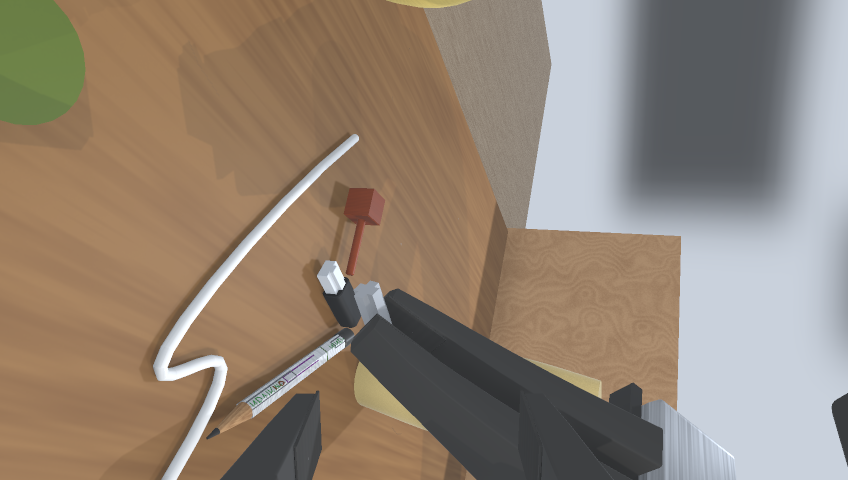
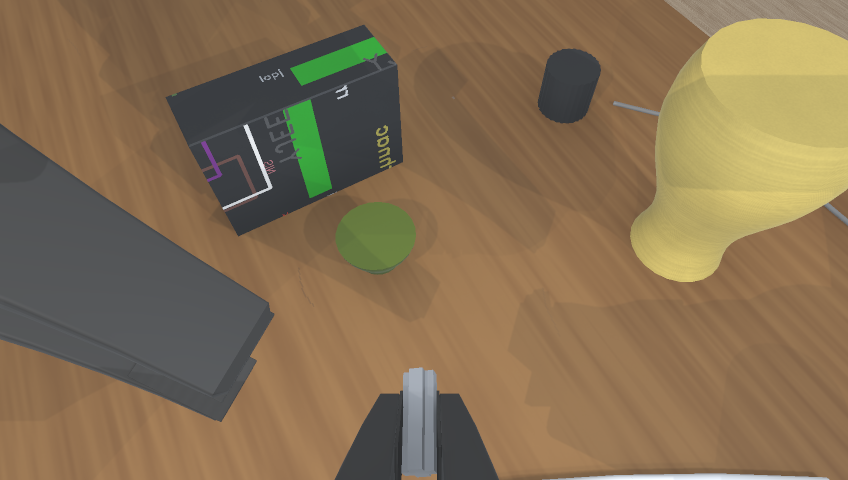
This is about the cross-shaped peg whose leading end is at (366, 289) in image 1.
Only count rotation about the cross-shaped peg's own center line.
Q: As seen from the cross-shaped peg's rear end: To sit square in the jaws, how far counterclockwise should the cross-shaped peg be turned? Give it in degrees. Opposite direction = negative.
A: -15
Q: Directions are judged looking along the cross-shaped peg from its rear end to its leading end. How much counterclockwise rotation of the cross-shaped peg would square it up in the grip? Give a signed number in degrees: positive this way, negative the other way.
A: -15
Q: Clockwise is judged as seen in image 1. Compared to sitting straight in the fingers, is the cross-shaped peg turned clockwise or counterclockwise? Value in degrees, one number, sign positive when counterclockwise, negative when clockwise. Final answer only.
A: -15
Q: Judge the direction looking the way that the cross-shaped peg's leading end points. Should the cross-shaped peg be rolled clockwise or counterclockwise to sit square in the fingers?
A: Clockwise
